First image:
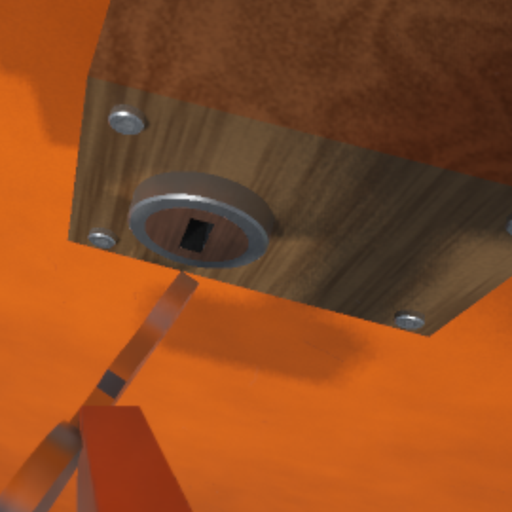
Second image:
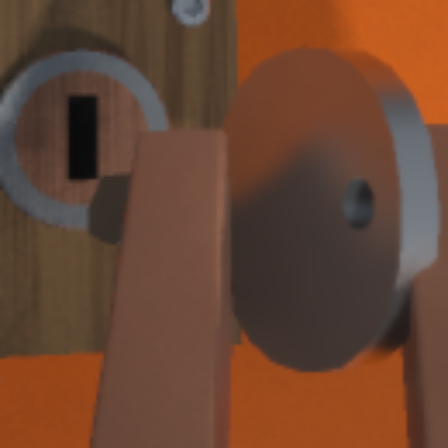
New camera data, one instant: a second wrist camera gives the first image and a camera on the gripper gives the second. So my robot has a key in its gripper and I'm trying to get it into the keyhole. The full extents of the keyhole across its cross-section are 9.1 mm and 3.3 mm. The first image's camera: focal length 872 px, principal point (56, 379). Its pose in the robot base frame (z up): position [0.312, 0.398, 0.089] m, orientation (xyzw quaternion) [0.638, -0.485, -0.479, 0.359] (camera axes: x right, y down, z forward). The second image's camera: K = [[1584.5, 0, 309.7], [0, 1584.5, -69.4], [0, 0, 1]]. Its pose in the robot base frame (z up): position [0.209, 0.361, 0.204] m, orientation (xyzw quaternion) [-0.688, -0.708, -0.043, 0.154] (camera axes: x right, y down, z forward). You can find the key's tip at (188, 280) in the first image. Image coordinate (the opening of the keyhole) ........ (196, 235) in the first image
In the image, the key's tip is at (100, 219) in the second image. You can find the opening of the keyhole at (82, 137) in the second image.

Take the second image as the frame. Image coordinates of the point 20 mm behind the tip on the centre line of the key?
(207, 213)
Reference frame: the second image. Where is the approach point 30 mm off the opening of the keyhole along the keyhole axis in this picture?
(129, 128)
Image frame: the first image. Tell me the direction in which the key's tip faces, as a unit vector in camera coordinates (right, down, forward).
[0.58, -0.78, 0.22]
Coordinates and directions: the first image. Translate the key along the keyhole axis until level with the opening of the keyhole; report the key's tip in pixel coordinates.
(206, 205)
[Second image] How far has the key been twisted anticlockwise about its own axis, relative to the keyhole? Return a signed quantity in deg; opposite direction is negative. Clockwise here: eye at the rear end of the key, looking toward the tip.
0
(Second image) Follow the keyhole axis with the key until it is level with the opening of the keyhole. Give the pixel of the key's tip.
(85, 217)
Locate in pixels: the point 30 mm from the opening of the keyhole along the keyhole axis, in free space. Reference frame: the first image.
(145, 441)
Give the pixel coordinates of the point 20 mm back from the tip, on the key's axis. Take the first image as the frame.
(97, 407)
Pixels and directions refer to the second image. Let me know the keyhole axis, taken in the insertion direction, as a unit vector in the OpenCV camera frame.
[-0.28, 0.15, 0.95]
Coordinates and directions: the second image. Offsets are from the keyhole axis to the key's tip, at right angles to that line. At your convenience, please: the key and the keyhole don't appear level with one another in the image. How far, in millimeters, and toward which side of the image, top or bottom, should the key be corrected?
Toward the top, 8.5 mm
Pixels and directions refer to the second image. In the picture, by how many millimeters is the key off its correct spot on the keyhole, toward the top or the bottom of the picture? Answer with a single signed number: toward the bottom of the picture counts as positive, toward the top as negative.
+8.5 mm
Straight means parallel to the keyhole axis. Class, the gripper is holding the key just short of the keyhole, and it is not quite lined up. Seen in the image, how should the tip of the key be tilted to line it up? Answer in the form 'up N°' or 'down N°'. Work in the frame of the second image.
up 3°
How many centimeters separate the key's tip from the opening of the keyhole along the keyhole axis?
1.07 cm
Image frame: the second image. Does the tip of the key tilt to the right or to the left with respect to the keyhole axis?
left
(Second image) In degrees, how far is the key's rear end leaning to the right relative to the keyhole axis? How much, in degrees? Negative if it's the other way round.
20
